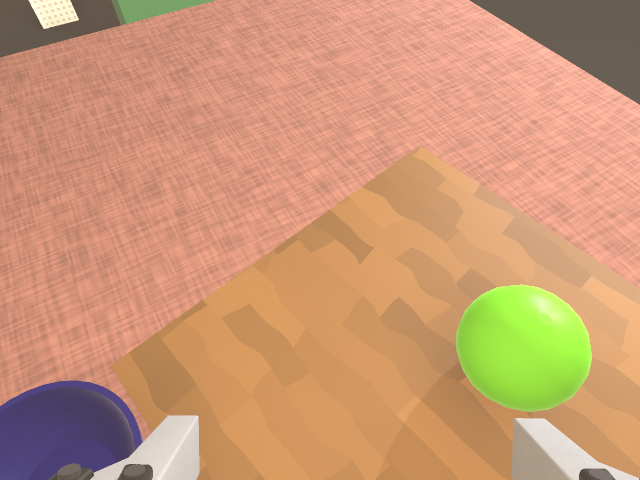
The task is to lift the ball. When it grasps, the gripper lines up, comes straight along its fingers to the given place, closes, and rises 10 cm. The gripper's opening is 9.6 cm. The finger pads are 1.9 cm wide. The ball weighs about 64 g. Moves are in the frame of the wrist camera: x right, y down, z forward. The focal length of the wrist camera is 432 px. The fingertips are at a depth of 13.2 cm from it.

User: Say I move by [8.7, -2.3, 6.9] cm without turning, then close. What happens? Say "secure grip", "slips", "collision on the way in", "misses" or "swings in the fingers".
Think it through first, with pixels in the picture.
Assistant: Open fingertips: [426, 325] and [633, 327]
Their height above the table: 4.3 cm
Way in: clear.
The fingers overlap it by 2.2 cm from their tips.
Width at the pads: 5.5 cm
Once gripped, the pads press on it about 15° from head-on.
Weight: about 64 g
Center of mass: [519, 346]
The pads can hold that.
Answer: secure grip
